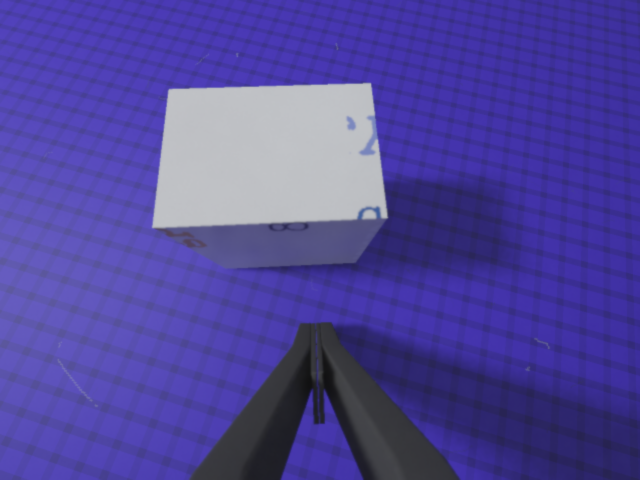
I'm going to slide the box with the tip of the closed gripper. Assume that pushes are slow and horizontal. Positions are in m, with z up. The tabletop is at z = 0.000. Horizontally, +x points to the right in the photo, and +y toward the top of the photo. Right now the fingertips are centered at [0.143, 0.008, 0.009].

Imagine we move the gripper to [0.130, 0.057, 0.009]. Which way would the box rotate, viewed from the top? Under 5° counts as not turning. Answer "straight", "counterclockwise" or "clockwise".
straight

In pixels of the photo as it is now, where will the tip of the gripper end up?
[291, 233]

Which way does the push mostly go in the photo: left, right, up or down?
up

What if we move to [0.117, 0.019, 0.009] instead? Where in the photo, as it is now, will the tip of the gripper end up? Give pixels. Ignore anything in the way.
[258, 314]

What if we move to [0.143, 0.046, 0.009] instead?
[316, 257]

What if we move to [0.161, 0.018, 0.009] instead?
[357, 316]
